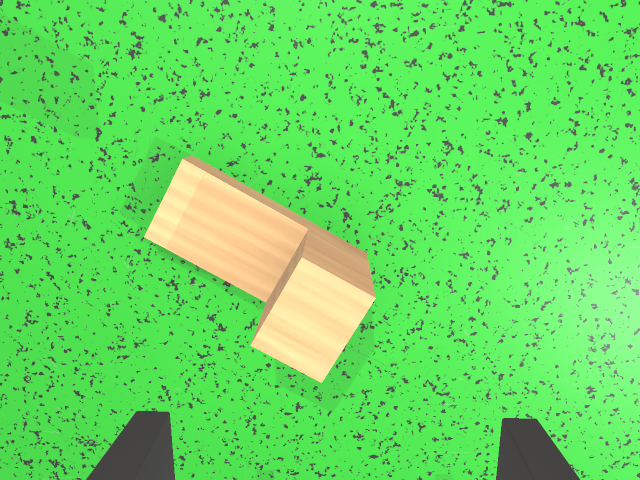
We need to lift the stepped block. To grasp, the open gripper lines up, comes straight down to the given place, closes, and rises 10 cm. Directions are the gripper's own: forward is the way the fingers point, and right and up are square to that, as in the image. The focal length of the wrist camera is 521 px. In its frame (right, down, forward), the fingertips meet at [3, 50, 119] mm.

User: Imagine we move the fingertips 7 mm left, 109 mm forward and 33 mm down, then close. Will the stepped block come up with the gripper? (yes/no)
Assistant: no

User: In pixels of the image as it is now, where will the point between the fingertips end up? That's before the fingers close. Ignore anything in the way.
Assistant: [320, 363]

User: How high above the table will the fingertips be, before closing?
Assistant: 31 mm

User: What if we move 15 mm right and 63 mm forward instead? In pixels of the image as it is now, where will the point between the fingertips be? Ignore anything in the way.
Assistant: [377, 340]

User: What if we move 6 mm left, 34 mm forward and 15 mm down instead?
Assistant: [315, 426]
